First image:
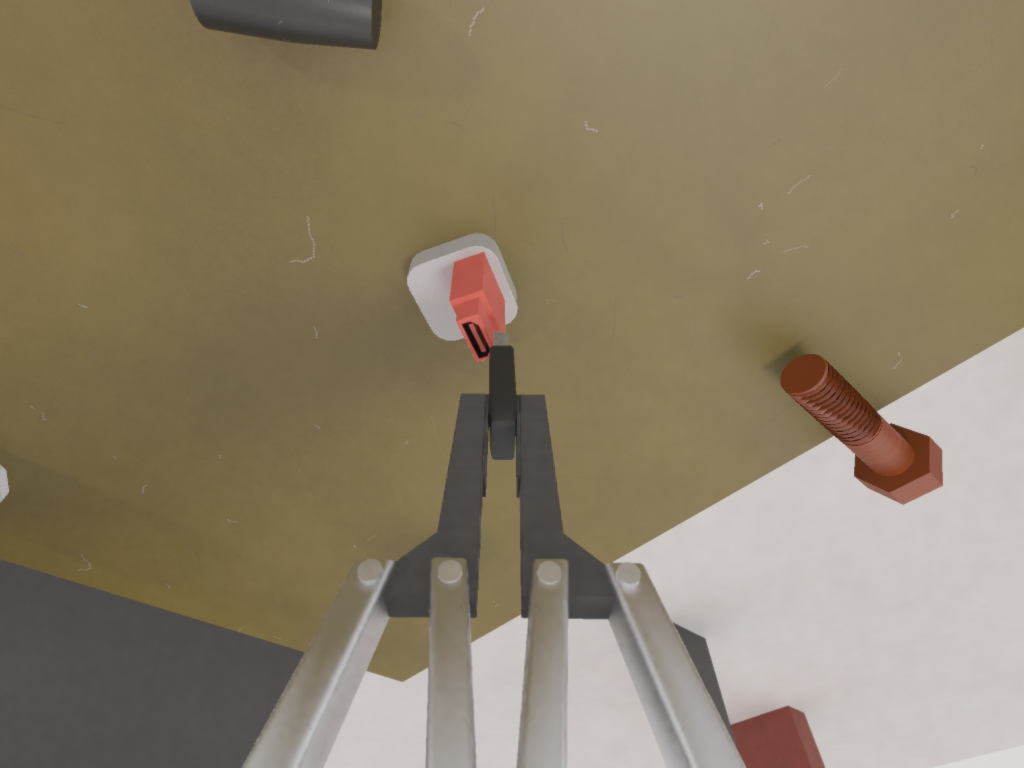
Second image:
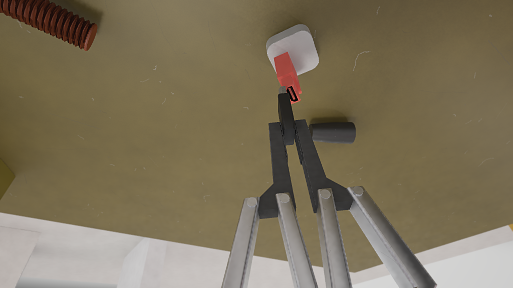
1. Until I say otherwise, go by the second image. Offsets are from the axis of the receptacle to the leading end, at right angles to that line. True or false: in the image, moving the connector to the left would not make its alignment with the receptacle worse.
False
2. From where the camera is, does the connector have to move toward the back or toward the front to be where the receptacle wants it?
back
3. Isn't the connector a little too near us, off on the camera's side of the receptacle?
Yes
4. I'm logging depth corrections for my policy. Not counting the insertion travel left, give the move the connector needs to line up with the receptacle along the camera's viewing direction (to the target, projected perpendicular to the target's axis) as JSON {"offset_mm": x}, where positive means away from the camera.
{"offset_mm": 4}
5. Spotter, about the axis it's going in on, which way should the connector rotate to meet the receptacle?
Counterclockwise
